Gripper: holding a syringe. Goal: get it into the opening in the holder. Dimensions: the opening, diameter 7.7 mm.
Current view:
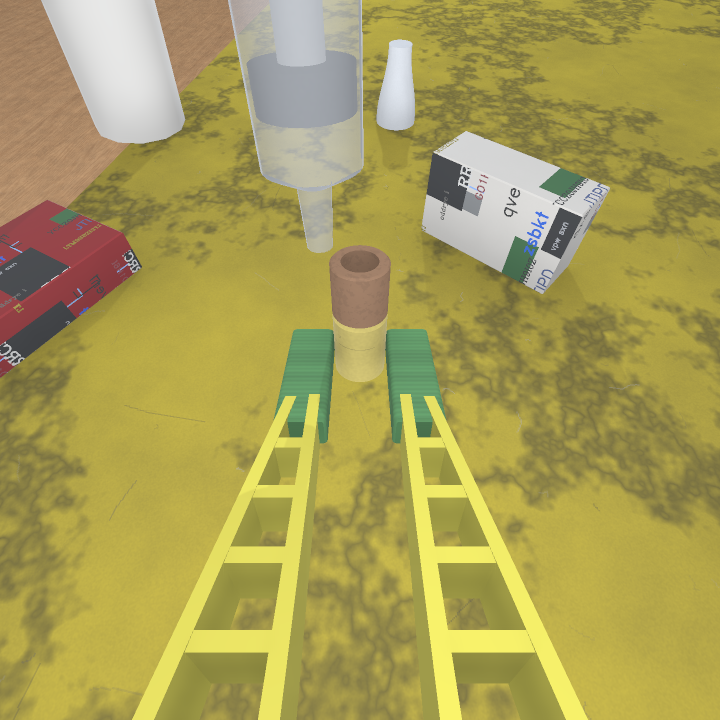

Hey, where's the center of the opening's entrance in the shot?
(360, 261)
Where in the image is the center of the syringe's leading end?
(320, 245)
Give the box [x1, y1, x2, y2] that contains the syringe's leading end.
[307, 239, 332, 252]
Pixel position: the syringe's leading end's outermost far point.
(320, 239)
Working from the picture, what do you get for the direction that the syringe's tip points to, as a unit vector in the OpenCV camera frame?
[0.02, 0.69, 0.73]
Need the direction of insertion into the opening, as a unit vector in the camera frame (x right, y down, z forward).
[0.00, 0.67, 0.74]
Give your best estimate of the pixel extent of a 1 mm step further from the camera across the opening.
2.9
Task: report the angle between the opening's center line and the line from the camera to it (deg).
56°
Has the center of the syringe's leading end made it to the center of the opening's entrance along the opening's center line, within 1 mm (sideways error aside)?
No
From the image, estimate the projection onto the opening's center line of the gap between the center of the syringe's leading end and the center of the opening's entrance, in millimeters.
5.0 mm
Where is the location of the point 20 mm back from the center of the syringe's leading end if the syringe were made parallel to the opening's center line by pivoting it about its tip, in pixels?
(310, 127)
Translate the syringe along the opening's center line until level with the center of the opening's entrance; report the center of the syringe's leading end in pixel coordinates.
(322, 268)
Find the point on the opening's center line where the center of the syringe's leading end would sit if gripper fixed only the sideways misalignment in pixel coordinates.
(360, 238)
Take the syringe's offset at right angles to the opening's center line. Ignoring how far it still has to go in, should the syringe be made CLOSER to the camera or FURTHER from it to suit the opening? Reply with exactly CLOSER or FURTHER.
FURTHER
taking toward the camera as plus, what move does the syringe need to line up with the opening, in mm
-2.1 mm
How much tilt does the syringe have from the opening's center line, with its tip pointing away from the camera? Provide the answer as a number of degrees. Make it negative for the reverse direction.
-1
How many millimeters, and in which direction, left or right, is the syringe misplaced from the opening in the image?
7.5 mm, left
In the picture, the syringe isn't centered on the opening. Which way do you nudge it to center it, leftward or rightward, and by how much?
Rightward, 7.5 mm
